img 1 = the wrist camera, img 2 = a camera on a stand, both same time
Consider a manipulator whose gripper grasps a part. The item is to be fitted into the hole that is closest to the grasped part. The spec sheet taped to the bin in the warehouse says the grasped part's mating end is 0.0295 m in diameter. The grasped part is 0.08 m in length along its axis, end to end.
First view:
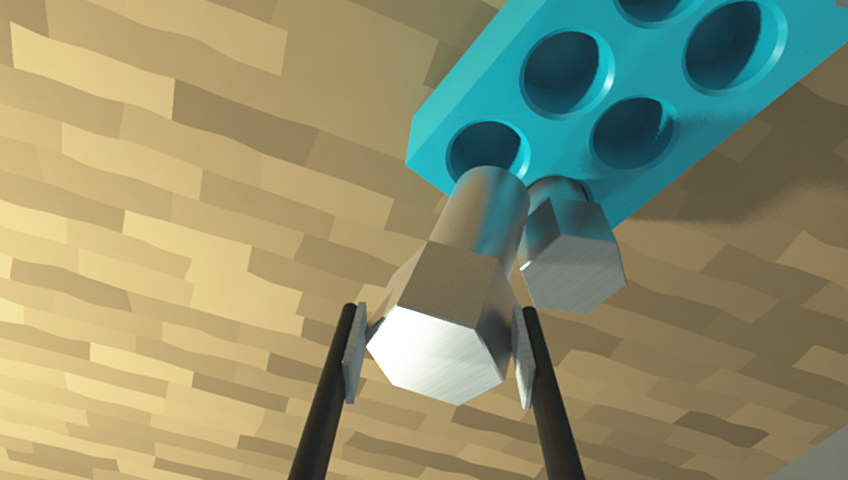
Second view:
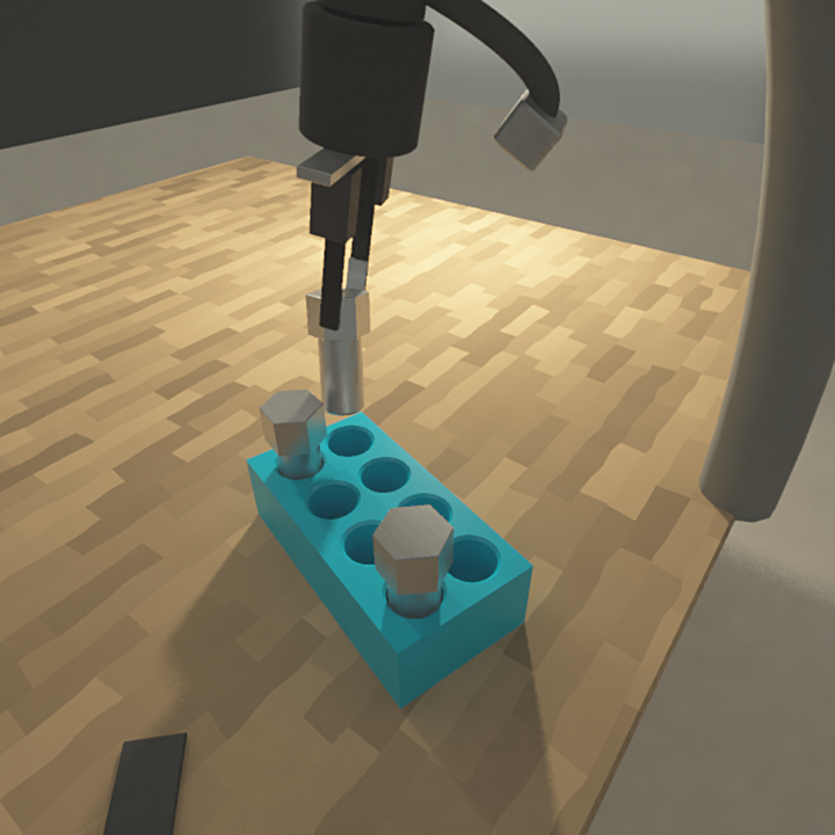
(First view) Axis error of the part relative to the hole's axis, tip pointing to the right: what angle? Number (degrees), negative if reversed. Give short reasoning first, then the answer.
Tip at (492, 196)
50 mm back along its center line: (458, 284)
If it were straight, that would be at (503, 280)
The difference has a component of 44.8 px to the left
At about 3.24 px/mm, that's 44.8 / 3.24 = 13.8 mm
Its tail end leans asin(13.8 / 50) = 16° that way, so its tip points to the right
=> 16

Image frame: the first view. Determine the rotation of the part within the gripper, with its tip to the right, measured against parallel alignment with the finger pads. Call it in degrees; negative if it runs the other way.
16

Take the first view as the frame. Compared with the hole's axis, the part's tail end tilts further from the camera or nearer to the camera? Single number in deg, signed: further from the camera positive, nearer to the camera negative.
1

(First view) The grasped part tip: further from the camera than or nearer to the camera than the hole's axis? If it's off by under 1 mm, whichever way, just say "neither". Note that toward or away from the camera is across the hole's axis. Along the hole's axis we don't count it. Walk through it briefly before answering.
The first view: tip at (492, 196), hole at (487, 158)
The second view: tip at (343, 409), hole at (349, 440)
Let g be the gap along the axis, d the offset away from the first view's camera, and s the offset to the right in the first view
s ≈ 0.1 mm
In the first view it looks 14.7 mm out along the axis: 0.45 g + 0.89 d = 14.7
In the second view it looks 22.1 mm out along the axis: 0.78 g + 0.15 d - 0.61 s = 22.1
Solving: g = 28.0 mm, d = 2.4 mm
=> further
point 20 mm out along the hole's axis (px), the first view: (490, 181)
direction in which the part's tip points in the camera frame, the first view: [0.31, -0.61, 0.73]
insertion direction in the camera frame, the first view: [0.04, -0.58, 0.81]
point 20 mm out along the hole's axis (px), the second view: (347, 418)
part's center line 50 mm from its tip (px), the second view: (339, 338)
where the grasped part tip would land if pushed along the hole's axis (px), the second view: (346, 440)
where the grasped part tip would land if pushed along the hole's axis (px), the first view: (488, 163)

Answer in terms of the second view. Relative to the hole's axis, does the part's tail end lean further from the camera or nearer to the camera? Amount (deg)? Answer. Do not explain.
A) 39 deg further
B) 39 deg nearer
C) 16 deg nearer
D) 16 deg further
D

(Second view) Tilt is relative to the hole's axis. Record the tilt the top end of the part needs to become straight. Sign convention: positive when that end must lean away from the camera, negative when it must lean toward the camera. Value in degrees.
-16°
